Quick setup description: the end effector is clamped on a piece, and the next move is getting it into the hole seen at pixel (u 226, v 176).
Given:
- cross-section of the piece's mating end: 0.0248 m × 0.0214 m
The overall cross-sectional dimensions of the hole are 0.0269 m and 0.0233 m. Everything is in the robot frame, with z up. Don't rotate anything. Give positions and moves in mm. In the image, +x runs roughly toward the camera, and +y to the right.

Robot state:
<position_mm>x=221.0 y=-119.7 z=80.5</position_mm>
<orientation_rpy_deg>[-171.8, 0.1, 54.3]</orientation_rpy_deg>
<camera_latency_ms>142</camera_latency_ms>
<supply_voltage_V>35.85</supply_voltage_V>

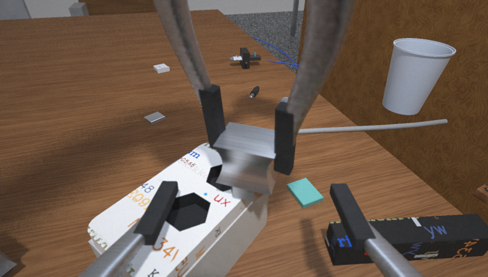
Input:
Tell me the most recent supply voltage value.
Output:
35.85 V
